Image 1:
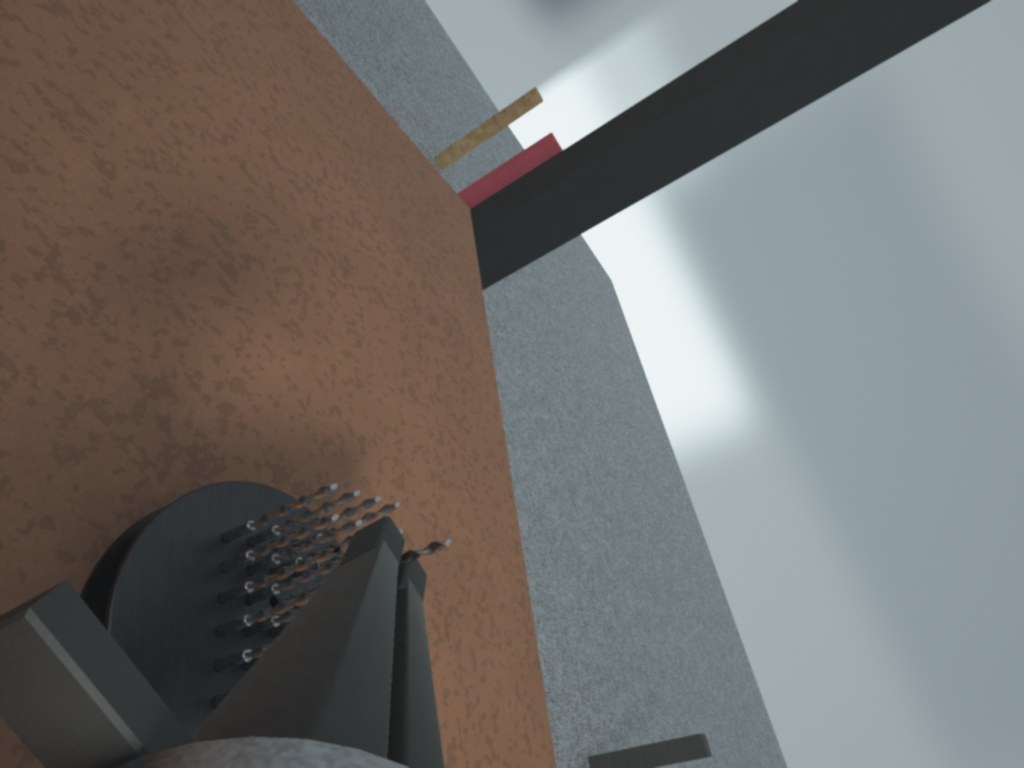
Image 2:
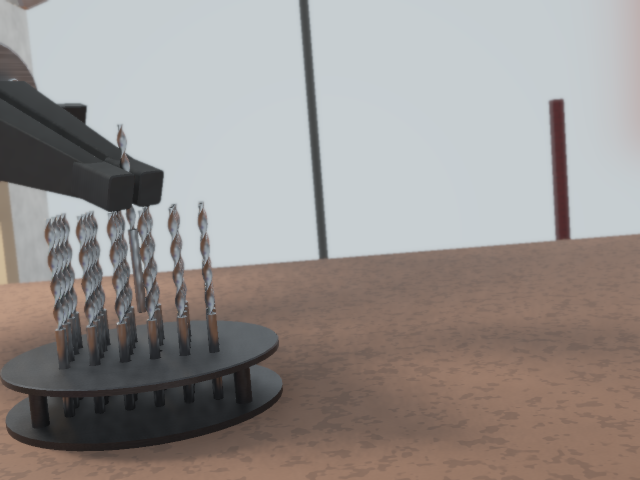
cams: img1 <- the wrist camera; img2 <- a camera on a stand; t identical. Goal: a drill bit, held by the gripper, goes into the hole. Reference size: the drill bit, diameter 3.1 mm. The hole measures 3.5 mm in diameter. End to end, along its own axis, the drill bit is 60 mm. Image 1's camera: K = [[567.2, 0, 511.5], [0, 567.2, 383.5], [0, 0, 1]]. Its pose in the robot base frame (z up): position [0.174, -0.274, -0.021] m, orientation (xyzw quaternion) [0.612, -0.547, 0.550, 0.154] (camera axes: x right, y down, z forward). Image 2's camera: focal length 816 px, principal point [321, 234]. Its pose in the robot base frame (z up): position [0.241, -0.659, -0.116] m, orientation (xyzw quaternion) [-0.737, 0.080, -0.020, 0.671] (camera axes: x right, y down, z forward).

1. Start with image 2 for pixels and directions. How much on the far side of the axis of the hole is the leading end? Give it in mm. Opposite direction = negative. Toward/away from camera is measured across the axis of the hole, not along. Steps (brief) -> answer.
Image 2: leading end at [142, 311], hole at [157, 351]
Image 1: leading end at [282, 602], hole at [273, 601]
Let g be the gap along the axis, d the offset away from image 2's camera, and s the offset to the right in image 2
s ≈ -3.3 mm
In image 2 it looks 13.0 mm out along the axis: 0.98 g + 0.22 d = 13.0
In image 1 it looks 2.0 mm out along the axis: 0.67 g - 0.72 d + 0.2 s = 2.0
Solving: g = 11.7 mm, d = 7.2 mm
So: 7.2
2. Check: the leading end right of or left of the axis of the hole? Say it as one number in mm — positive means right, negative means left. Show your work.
Leading end at [142, 311], hole at [157, 351]
Gap along the axis ≈ 11.7 mm
Pushed straight in, it lands at [146, 347]
Its miss has a component of 10.5 px left
Scale that way ≈ 3.22 px/mm
Offset = 10.5 / 3.22 = 3.3 mm
So: -3.3
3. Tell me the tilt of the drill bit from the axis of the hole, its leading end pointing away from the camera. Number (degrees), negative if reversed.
1
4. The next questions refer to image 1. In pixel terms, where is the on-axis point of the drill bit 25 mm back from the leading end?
[346, 579]
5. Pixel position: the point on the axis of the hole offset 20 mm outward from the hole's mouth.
[320, 583]
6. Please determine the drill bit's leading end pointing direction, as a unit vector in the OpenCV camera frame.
[-0.85, 0.39, 0.34]
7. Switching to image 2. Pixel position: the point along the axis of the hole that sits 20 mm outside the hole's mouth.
[150, 288]
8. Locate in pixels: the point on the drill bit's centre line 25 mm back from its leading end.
[133, 234]
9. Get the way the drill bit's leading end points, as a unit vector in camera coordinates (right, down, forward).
[0.09, 0.99, 0.12]
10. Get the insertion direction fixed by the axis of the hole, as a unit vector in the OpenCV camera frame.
[0.08, 0.99, 0.10]
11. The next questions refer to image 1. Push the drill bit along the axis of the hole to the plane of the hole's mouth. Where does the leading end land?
[254, 613]
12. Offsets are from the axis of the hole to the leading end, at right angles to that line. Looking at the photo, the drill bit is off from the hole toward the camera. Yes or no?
Yes
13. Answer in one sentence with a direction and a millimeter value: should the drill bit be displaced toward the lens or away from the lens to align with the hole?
It should be displaced 7.8 mm away from the lens.
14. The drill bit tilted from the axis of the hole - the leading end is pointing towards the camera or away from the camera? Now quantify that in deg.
0 degrees
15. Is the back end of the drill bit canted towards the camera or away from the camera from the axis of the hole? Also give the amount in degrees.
0 degrees
